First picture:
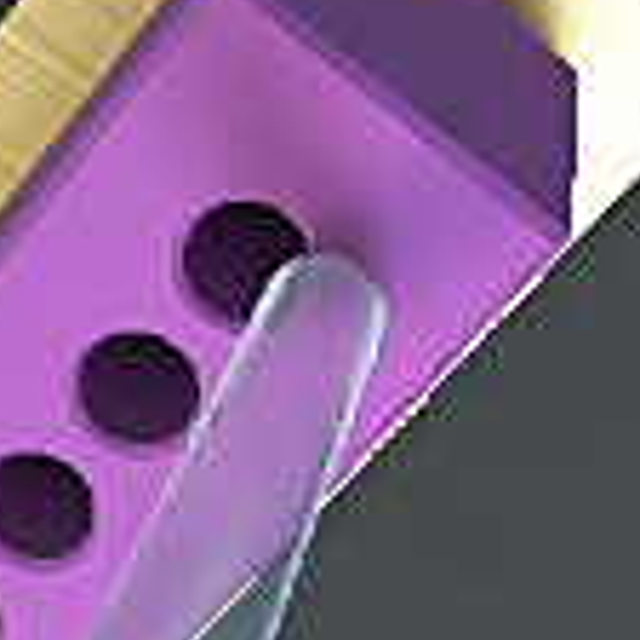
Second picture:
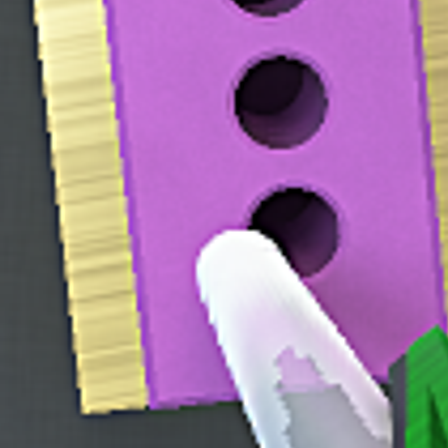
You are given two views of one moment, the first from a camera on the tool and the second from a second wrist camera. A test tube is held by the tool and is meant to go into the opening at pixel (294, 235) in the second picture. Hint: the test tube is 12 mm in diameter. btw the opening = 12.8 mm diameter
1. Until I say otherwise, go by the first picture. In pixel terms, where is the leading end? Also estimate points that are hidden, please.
(325, 310)

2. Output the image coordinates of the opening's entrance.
(244, 265)

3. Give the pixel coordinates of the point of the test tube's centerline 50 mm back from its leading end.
(226, 538)

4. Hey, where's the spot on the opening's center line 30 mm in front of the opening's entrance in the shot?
(199, 394)

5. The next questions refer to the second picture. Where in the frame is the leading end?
(239, 272)

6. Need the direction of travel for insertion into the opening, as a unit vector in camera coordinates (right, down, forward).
[-0.10, -0.12, 0.99]

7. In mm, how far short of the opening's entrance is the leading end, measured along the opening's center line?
4.8 mm

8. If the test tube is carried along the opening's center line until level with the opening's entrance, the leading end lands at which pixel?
(238, 266)

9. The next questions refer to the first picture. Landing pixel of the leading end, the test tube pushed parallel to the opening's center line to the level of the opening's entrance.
(330, 290)

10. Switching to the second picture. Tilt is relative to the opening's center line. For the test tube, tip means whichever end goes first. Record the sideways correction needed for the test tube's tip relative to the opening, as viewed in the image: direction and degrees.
Right, 3.6°

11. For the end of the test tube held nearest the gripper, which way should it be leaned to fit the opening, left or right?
left

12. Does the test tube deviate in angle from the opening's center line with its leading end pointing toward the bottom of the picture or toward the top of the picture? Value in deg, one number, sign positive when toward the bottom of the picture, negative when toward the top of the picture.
0.5

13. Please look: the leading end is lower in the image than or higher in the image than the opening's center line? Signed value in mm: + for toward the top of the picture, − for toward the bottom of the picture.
-4.2

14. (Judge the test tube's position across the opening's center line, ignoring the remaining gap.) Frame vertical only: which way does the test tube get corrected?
Toward the top

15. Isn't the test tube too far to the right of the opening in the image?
No

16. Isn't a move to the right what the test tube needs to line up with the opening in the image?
Yes
